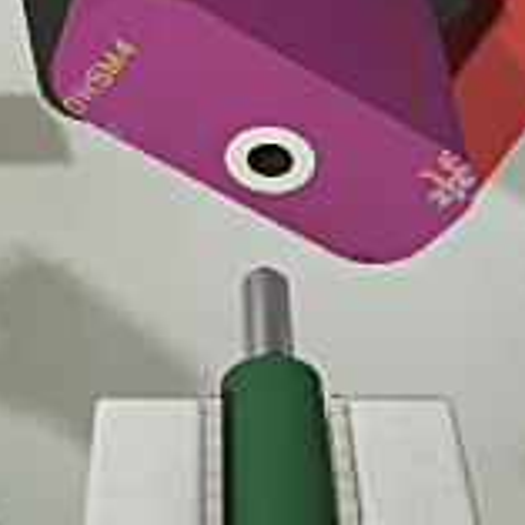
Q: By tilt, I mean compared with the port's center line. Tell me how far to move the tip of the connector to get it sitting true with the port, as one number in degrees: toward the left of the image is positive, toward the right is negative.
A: -4.1°
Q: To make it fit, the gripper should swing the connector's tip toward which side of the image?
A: Right
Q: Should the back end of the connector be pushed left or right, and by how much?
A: Left, 4.1°
